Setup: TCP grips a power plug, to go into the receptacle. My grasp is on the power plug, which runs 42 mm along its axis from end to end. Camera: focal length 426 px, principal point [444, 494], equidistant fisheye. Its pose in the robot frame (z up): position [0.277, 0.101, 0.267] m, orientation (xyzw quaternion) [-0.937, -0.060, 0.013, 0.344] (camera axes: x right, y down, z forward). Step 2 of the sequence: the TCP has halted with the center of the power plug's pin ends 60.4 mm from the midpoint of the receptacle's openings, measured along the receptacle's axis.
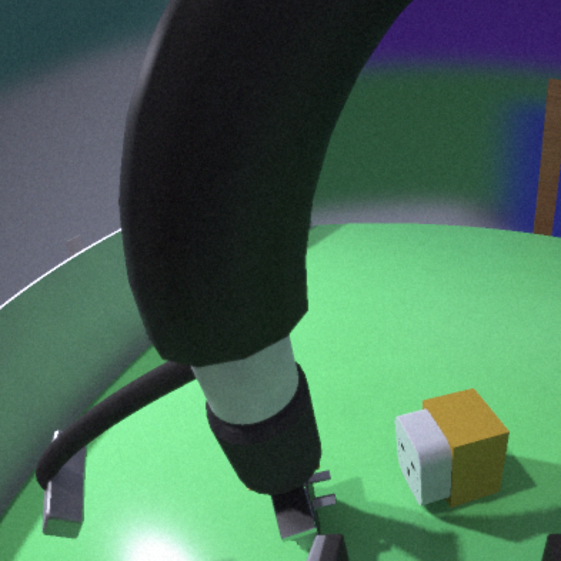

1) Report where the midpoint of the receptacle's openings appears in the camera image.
[408, 464]

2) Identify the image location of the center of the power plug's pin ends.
[334, 493]

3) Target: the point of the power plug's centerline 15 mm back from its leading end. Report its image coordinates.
[315, 497]

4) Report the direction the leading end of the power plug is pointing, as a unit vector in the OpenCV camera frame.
[0.96, -0.21, 0.20]

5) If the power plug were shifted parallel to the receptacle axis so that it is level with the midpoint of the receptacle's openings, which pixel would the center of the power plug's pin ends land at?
[409, 470]

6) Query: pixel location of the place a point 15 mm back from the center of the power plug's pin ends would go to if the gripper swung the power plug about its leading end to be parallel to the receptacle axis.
[315, 499]

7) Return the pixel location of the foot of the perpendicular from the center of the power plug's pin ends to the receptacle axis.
[333, 487]

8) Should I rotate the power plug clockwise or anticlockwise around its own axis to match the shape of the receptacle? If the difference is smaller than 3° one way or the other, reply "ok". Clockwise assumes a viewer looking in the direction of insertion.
Anticlockwise

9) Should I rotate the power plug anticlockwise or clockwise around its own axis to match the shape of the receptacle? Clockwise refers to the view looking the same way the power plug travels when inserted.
Anticlockwise

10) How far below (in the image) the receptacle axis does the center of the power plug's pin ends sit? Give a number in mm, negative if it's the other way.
4.2

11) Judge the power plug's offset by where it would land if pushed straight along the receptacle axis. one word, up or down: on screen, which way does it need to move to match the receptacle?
up

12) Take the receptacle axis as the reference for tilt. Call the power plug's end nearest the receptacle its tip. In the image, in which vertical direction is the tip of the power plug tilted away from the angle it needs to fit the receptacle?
Down

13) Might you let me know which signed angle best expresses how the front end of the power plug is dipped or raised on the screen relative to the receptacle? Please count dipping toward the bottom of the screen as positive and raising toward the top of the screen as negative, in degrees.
+5°

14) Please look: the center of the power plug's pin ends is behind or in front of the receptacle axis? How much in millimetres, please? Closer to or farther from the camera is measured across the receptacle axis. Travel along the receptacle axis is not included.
Hard to tell from this view: somewhere between 6.0 mm in front and 15.0 mm behind. A closer look or another angle would help.

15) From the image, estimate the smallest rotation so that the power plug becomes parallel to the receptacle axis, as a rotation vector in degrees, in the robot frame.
[0, 0, 7]

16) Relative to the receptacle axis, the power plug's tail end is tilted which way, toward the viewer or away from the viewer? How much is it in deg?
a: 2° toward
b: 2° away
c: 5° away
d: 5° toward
c

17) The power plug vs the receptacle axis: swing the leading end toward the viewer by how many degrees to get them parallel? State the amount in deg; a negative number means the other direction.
-5

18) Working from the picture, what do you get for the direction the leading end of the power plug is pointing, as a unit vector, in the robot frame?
[0.92, 0.40, 0.00]

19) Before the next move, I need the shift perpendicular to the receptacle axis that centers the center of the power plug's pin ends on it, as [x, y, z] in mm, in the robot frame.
[-1.0, 1.8, 4.0]

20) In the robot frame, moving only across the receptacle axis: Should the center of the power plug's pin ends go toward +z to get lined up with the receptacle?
Yes
